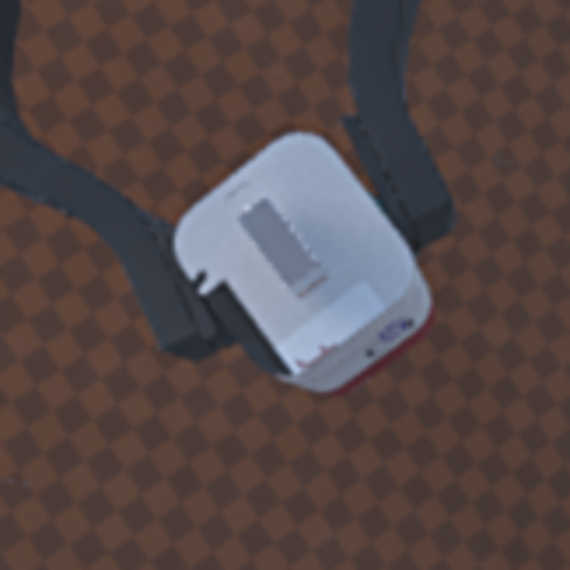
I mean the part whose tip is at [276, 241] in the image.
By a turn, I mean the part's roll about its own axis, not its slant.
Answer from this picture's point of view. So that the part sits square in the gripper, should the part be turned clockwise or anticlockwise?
Clockwise
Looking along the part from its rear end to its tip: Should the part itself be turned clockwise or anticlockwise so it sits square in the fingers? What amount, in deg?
Anticlockwise, 11°
